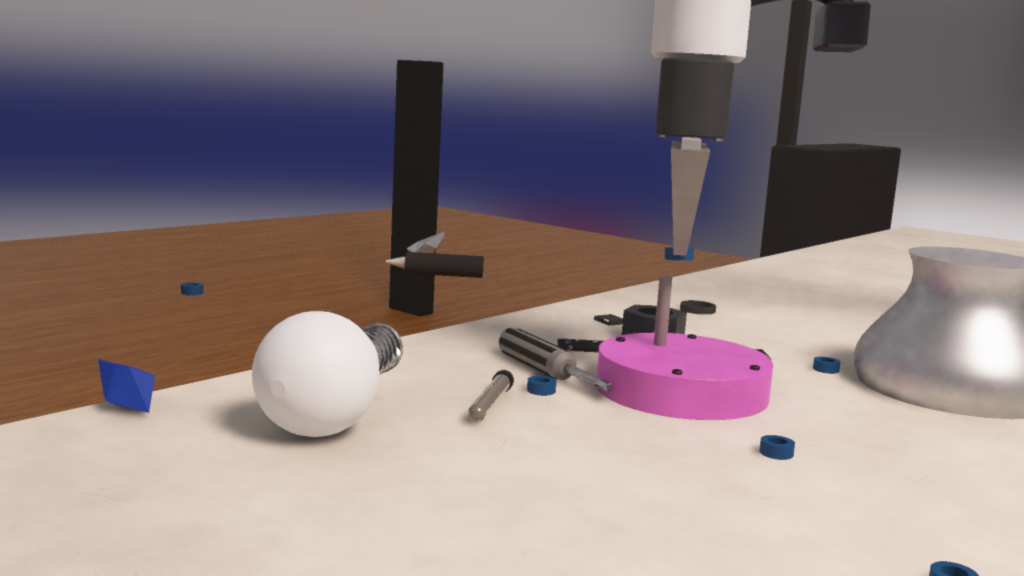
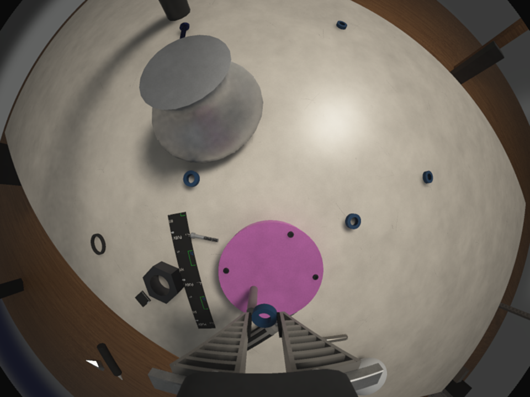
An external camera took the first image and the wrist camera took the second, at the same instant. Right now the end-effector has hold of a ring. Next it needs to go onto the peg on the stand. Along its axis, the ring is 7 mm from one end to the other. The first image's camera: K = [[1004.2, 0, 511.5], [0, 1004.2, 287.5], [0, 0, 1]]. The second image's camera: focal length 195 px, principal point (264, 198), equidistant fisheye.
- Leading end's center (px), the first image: (679, 259)
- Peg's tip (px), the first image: (665, 276)
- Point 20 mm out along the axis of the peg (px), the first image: (668, 243)
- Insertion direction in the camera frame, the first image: [-0.06, 0.98, 0.20]
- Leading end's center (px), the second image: (264, 313)
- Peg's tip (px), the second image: (251, 311)
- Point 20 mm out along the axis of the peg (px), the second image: (250, 326)
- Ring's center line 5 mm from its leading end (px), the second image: (264, 317)
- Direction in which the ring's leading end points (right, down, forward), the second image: [0.09, -0.05, 1.00]
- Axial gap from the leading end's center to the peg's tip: 12 mm
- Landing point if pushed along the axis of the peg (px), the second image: (264, 304)
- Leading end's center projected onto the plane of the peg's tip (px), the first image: (677, 280)
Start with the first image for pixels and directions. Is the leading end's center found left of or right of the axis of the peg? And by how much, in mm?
Right, 7 mm
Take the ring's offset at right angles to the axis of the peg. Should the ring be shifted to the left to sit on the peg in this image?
Yes
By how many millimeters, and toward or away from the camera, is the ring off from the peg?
10 mm toward the camera.
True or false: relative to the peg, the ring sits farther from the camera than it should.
False
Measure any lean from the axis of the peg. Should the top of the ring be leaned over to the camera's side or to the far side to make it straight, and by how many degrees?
To the camera's side, 6 degrees.
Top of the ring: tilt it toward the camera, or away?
Toward
